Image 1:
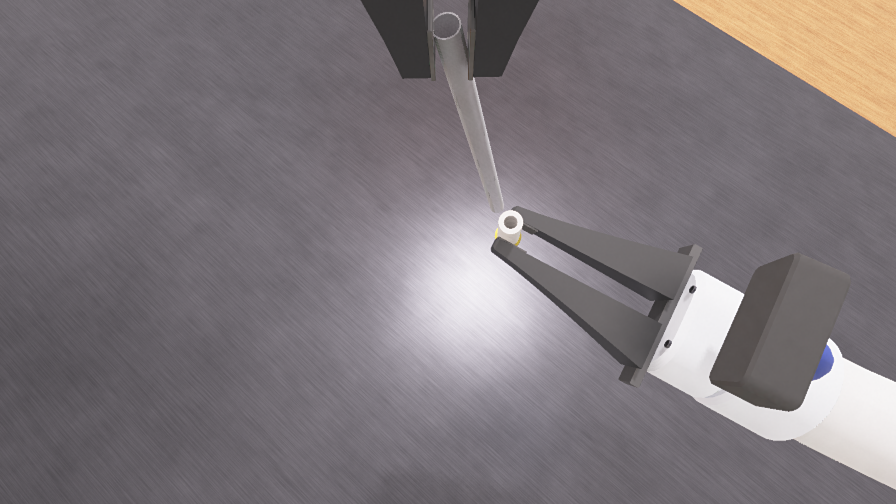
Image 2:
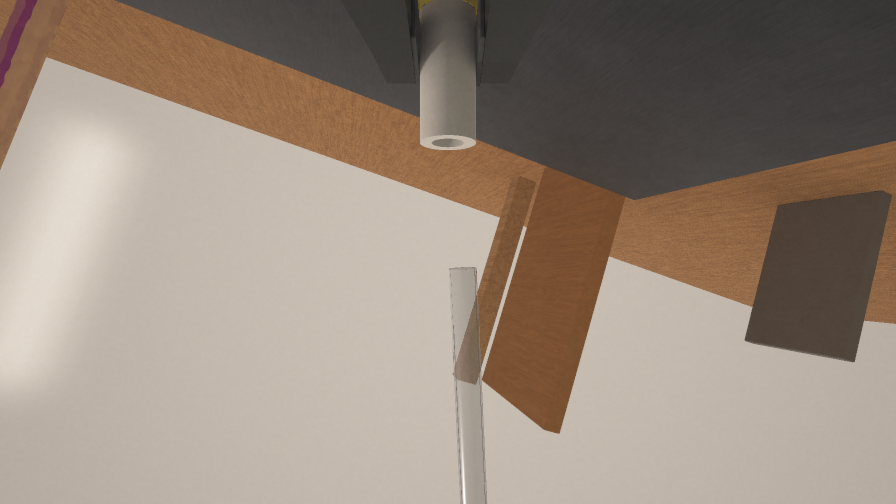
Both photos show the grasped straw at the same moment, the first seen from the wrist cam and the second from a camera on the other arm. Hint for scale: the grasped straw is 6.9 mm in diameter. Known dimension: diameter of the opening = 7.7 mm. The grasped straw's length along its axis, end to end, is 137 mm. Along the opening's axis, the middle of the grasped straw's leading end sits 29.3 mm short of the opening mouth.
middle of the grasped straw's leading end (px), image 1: (497, 206)
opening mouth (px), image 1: (510, 222)
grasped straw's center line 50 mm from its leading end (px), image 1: (486, 169)
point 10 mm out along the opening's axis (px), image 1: (511, 217)
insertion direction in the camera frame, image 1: [0.07, 0.20, 0.98]
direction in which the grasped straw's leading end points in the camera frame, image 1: [0.18, 0.20, 0.96]
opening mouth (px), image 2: (448, 143)
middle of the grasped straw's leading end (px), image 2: (462, 268)
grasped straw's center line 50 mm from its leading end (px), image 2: (471, 466)
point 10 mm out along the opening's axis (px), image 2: (448, 185)
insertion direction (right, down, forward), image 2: [0.00, -1.00, 0.04]
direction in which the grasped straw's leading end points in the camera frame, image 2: [-0.05, -1.00, -0.05]
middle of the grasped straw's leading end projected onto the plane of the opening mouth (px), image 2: (462, 150)
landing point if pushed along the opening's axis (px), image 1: (495, 222)
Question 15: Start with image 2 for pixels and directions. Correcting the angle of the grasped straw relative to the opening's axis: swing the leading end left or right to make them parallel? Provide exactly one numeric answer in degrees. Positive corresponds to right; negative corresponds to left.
2.7
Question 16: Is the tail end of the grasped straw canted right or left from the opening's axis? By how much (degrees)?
right, 2.7 deg
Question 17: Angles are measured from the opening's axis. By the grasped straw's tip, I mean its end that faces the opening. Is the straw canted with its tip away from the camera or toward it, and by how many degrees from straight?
Tip toward the camera, 5.4°
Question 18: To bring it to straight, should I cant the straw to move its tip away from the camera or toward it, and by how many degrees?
Tip away from the camera, 5.4°
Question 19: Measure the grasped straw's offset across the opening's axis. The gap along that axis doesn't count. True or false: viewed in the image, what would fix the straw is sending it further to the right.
False
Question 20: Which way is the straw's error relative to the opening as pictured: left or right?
Right
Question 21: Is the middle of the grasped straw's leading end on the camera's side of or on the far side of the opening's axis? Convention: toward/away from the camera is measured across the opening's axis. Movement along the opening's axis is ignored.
far side
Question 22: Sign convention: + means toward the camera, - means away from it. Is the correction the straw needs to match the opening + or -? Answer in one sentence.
The correction is +.
